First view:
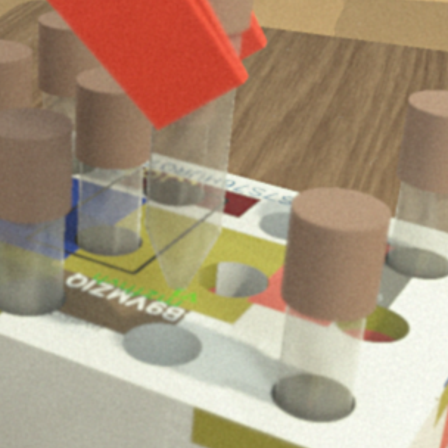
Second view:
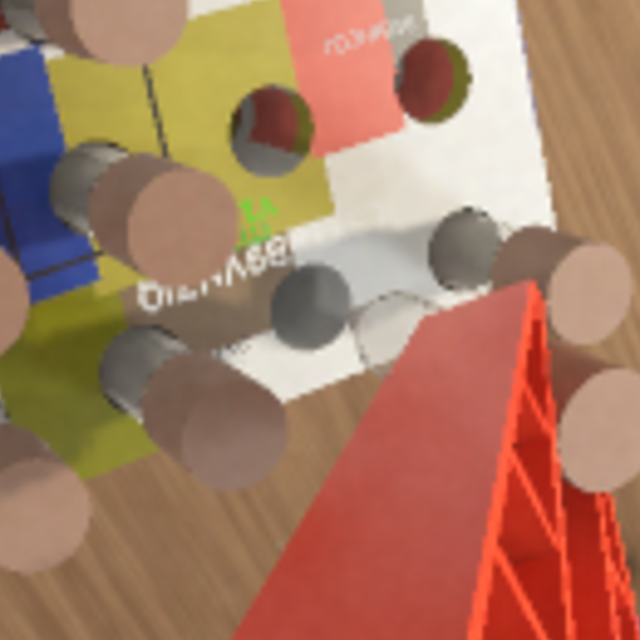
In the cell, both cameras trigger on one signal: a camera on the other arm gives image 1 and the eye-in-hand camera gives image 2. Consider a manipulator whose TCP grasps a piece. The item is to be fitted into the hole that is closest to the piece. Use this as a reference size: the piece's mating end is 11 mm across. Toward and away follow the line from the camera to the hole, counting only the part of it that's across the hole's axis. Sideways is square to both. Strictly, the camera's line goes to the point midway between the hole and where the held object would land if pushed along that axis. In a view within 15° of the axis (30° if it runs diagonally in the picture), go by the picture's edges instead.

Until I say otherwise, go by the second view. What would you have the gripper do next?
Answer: Move the piece 1 mm down in the image and 1 mm towards the camera. Then push it straight in.
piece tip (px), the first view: (177, 285)
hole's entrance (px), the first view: (162, 344)
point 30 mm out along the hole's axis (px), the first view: (175, 166)
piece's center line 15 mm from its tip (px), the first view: (185, 195)
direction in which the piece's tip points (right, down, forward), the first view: [-0.07, 0.88, 0.46]
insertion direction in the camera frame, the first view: [-0.06, 0.89, 0.46]
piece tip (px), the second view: (357, 317)
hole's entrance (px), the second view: (311, 307)
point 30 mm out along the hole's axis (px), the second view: (421, 360)
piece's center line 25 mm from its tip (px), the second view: (458, 363)
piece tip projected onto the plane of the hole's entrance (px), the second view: (320, 300)
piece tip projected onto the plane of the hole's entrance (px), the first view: (173, 346)
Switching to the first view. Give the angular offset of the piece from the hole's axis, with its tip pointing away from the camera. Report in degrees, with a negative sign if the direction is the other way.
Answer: 0
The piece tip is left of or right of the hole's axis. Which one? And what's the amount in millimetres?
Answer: 2 mm right
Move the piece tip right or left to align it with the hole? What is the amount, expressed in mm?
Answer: 2 mm left
